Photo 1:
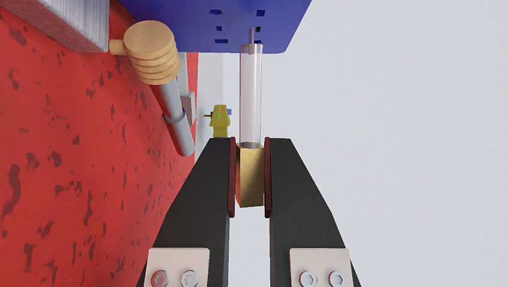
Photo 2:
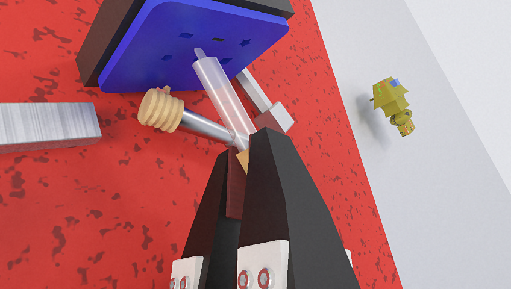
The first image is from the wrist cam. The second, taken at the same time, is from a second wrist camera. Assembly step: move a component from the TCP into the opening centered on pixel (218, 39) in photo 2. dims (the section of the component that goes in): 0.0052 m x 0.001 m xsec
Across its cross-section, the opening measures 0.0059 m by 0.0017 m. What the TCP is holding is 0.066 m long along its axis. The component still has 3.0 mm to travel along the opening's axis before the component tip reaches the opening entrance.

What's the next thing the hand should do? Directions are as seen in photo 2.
Tilt the component's back end 8 degrees left and 8 degrees towards the camera, pivoting on its tip. Turn it 11 degrees counterclockwise, as seen from its back end. Move the component 9 mm right and 5 mm away from the camera. Then push it straight in.
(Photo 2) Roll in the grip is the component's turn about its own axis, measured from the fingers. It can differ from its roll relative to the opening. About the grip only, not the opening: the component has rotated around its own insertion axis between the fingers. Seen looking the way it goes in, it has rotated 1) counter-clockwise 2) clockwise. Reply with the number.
2
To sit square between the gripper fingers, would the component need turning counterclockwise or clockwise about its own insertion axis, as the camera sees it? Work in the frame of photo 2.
Counterclockwise
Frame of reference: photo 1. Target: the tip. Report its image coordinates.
[251, 28]
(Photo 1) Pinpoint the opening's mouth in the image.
[258, 29]
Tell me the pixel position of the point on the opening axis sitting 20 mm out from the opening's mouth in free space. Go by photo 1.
[257, 81]
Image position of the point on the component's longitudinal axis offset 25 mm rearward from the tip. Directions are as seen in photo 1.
[250, 99]
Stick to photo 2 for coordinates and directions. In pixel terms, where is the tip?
[197, 48]
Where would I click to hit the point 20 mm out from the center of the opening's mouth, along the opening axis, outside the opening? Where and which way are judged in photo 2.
[235, 84]
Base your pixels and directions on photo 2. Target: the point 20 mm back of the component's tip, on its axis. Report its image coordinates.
[222, 94]
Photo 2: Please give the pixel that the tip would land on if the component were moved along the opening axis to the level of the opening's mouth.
[194, 41]
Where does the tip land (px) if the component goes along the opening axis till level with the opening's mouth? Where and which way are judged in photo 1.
[251, 19]
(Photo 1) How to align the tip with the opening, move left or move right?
Right
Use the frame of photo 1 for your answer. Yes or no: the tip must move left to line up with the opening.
No
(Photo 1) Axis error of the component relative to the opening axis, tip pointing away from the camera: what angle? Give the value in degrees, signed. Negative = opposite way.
-11
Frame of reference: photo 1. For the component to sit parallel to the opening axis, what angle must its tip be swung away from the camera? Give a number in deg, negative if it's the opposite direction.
11
